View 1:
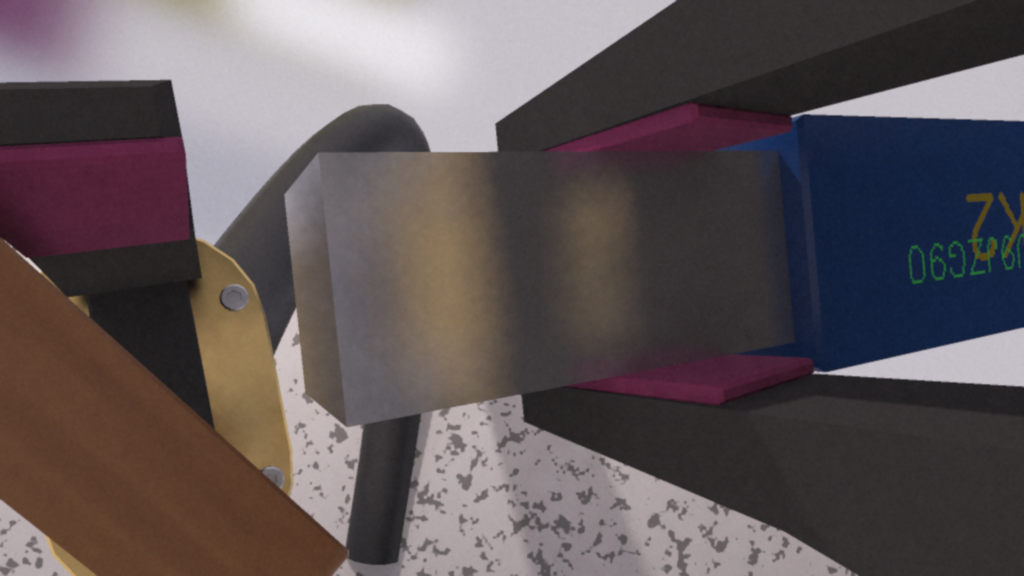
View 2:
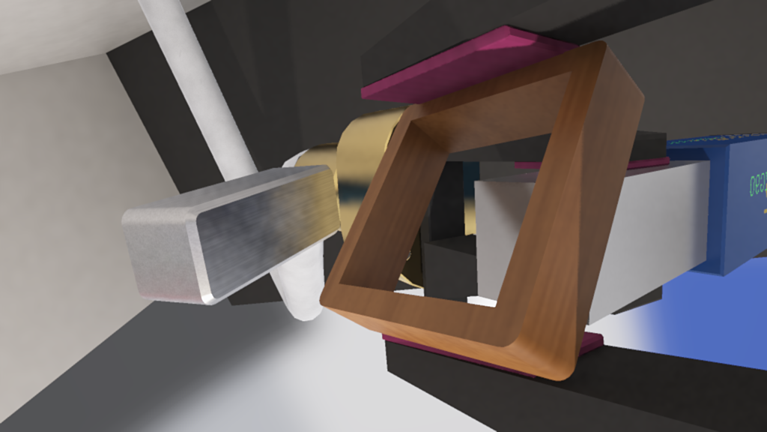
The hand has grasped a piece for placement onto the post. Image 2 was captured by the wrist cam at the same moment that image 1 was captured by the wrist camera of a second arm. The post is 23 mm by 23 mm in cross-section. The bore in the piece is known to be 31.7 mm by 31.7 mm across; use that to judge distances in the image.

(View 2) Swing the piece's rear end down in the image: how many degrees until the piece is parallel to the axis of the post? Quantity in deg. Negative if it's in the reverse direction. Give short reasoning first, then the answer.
Leading end at (487, 225)
10 mm back along its center line: (444, 191)
If it were straight, that would be at (441, 236)
The difference has a component of 42.8 px up in the image
At about 7.1 px/mm, that's 42.8 / 7.1 = 6.0 mm
Its rear end leans asin(6.0 / 10) = 37° that way, so its leading end points down in the image
Answer: 37
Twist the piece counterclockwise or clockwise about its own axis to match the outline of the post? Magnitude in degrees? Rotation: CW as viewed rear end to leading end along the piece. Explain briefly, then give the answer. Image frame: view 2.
Across its leading end, its midline runs from (443, 350) to (524, 119)
Matched to the post, that would run from (433, 346) to (535, 117)
So it's rolled about 6° counterclockwise
Answer: 6 degrees clockwise
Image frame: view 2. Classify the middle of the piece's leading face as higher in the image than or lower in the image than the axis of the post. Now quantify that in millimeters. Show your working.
Leading end at (487, 225), post at (527, 247)
Gap along the axis ≈ 14.4 mm
Pushed straight on, it lands at (541, 212)
Its miss has a component of 29.9 px up in the image
Scale that way ≈ 5.79 px/mm
Offset = 29.9 / 5.79 = 5.2 mm
Answer: 5.2 mm higher
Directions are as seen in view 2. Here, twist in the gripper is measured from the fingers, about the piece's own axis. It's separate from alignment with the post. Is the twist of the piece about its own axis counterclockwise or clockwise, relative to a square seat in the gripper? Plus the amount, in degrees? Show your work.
Across its leading end, its midline runs from (443, 350) to (524, 119)
Square in the fingers, that would run from (444, 350) to (523, 120)
So it's rolled about 1° clockwise
Answer: 1 degree clockwise
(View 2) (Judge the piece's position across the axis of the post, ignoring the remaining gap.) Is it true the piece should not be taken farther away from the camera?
No
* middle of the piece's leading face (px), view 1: (154, 377)
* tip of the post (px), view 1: (310, 292)
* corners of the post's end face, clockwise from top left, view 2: (474, 181), (589, 184), (589, 325), (478, 296)
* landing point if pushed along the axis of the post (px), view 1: (312, 355)
